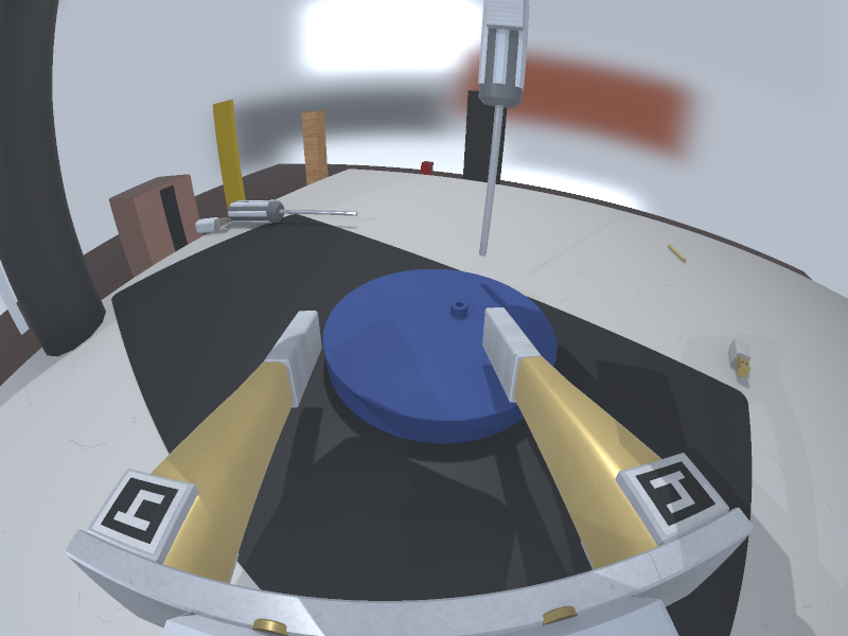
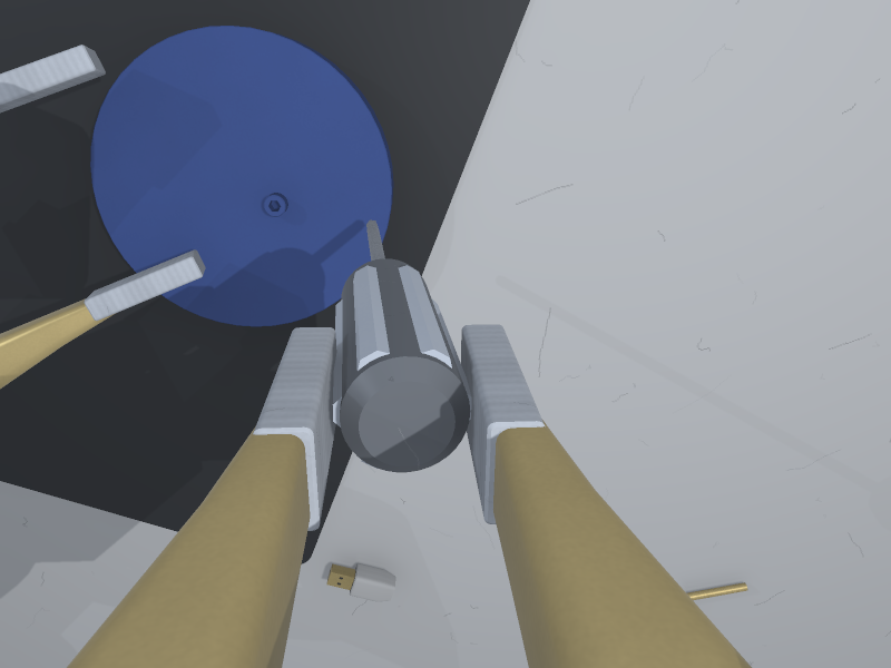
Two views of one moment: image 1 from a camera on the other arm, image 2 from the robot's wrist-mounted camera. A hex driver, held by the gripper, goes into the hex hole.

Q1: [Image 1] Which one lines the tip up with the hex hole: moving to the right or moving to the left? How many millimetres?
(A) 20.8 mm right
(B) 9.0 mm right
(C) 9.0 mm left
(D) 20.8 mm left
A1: C
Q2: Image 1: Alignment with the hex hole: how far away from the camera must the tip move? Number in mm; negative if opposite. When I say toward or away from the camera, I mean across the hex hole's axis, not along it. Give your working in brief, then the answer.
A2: Image 1: tip at (482, 255), hex hole at (459, 304)
Image 2: tip at (372, 225), hex hole at (274, 206)
Let g be the gap along the axis, d the offset away from image 1's camera, and s the offset to the right in image 1
s ≈ 9.0 mm
In image 1 it looks 28.8 mm out along the axis: 0.83 g + 0.56 d - 0.02 s = 28.8
In image 2 it looks -20.8 mm out along the axis: 0.28 g - 0.8 d + 0.54 s = -20.8
Solving: g = 10.7 mm, d = 35.8 mm
Answer: -35.8
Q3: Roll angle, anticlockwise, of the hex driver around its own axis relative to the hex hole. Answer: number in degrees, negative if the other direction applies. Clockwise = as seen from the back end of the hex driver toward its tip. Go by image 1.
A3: -8
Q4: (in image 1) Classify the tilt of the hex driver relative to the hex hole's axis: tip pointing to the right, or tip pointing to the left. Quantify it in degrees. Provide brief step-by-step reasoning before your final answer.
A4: Tip at (482, 255)
50 mm back along its center line: (493, 166)
If it were straight, that would be at (491, 167)
The difference has a component of 1.9 px to the right
At about 1.95 px/mm, that's 1.9 / 1.95 = 1.0 mm
Its back end leans asin(1.0 / 50) = 1° that way, so its tip points to the left
Answer: 1° left
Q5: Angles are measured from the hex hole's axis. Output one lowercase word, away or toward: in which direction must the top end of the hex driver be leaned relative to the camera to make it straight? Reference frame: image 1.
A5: toward
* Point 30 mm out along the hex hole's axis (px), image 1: (464, 248)
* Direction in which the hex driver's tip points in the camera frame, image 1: [-0.06, 0.87, 0.49]
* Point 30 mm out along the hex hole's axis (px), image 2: (256, 223)
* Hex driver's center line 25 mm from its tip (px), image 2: (375, 241)
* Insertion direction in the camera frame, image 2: [-0.03, -0.36, 0.93]
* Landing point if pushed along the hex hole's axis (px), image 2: (374, 218)
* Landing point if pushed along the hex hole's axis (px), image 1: (480, 271)
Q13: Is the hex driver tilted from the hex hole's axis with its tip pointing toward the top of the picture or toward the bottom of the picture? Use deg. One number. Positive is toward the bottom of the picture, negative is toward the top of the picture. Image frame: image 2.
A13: 0
